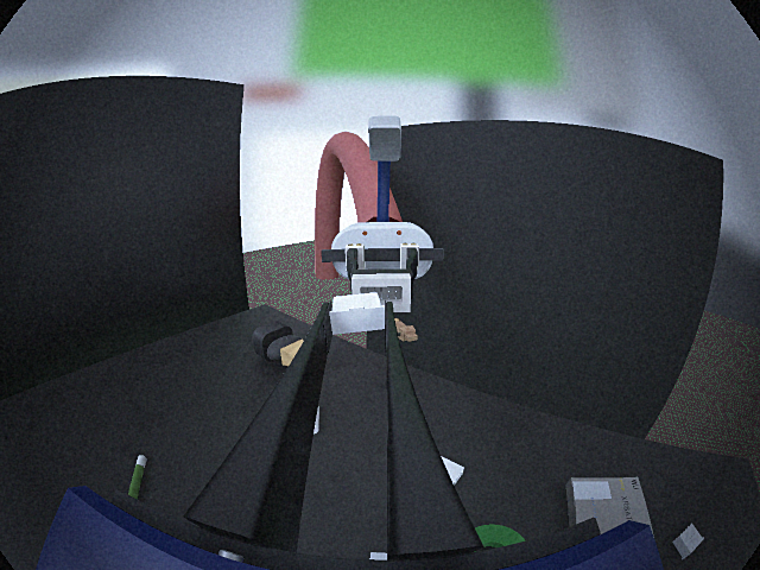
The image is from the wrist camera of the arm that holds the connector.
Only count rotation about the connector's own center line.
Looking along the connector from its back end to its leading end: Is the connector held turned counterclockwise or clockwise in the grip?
counterclockwise
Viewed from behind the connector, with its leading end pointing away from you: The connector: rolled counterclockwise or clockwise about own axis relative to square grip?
counterclockwise
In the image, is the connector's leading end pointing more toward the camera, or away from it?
away
